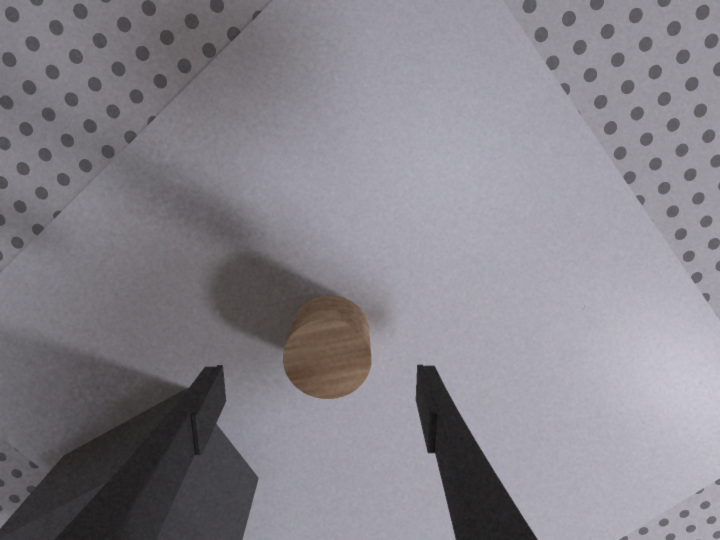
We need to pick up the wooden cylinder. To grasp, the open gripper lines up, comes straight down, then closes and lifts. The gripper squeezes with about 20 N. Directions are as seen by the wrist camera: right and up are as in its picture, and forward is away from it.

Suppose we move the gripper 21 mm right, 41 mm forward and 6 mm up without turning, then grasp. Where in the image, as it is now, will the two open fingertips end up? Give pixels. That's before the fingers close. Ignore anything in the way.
(305, 343) and (455, 343)

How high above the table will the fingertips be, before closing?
9 mm

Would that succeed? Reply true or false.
false
